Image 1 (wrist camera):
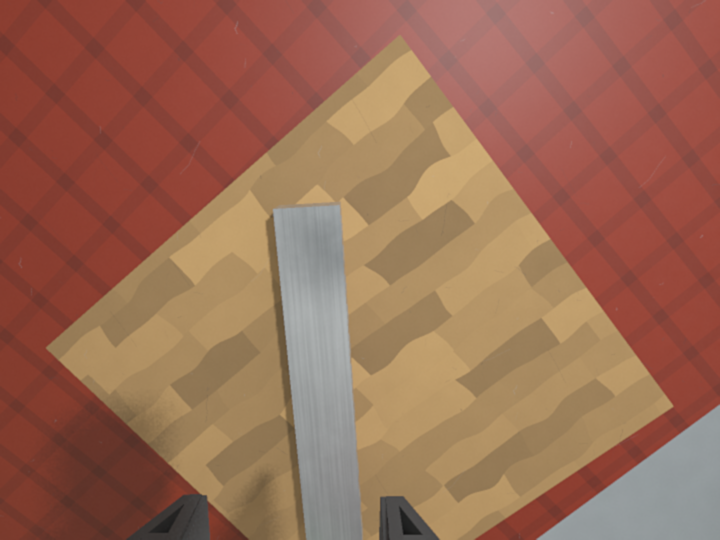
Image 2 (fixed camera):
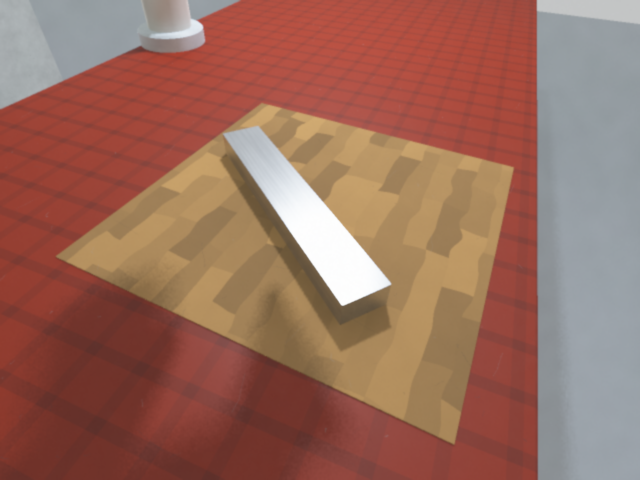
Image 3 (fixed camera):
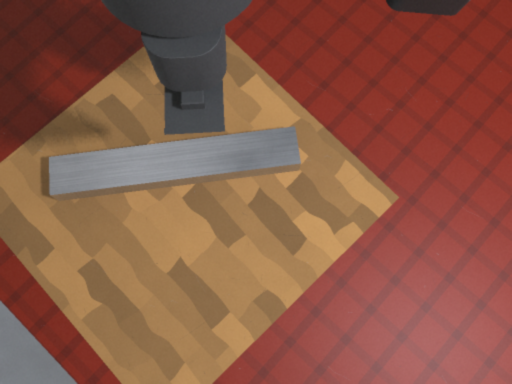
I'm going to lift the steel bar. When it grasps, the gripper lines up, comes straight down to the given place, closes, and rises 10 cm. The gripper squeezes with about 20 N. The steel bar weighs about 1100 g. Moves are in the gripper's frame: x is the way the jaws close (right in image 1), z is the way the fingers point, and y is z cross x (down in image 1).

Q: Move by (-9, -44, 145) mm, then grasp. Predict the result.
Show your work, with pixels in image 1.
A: Open fingertips: (271, 240) and (350, 242)
Their height above the table: 12 mm
Way in: clear.
The fingers overlap it by 8 mm from their tips.
Width at the pads: 34 mm
Once gripped, the pads press on it about 5° from head-on.
Weight: about 1100 g
Center of mass: (323, 387), 86 mm horizontally from the middle of where it's gripped
That's more twist than the pads can resist.
Answer: It swings in the fingers, since they grip too far from its center of mass.

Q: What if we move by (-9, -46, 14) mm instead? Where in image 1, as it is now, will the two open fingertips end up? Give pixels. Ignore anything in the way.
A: (180, 321) and (346, 323)

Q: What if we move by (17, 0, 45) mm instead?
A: (299, 420) and (422, 421)
